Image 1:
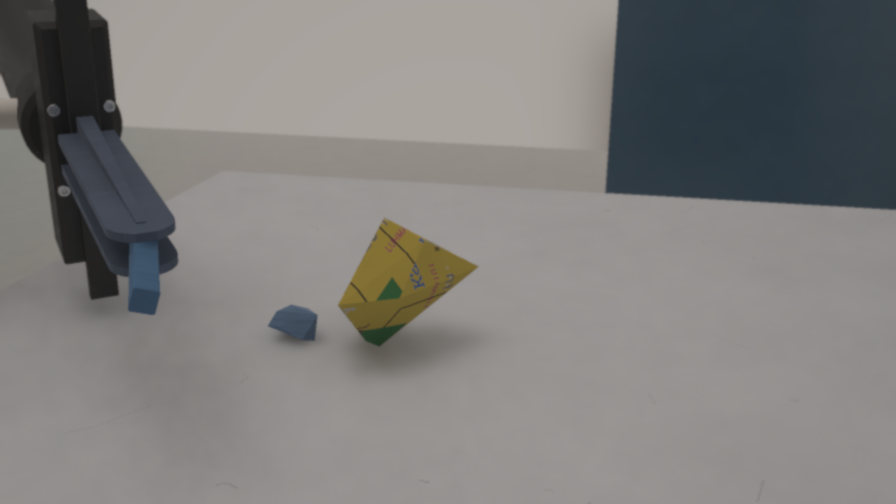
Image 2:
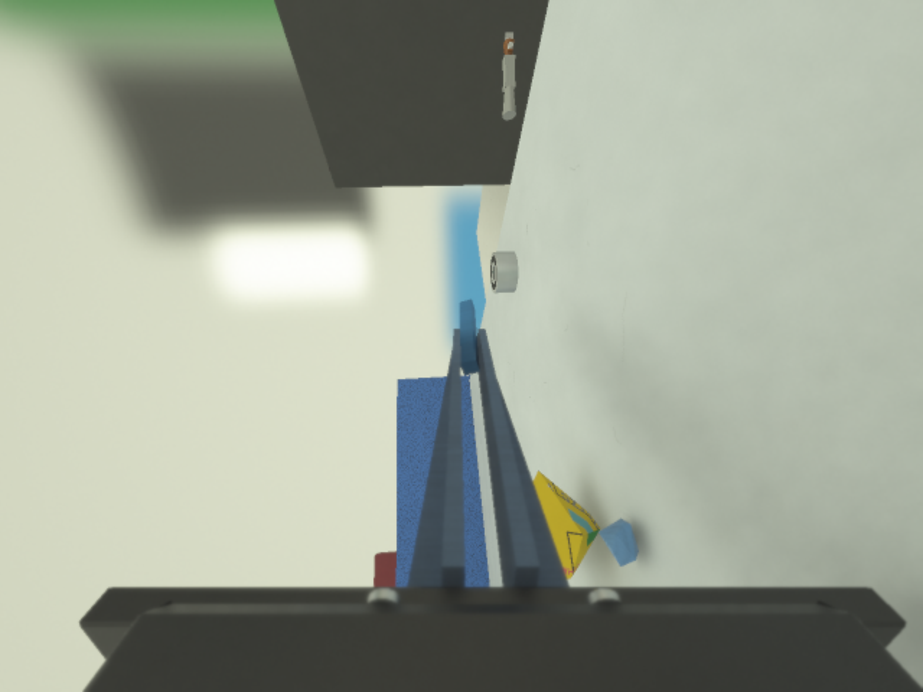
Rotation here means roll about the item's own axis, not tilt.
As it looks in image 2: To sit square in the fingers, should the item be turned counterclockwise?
No
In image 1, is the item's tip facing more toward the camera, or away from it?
Toward
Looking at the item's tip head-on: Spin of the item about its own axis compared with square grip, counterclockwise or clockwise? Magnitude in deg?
17.0° clockwise
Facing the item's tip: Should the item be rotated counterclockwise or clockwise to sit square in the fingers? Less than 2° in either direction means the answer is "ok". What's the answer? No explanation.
Counterclockwise
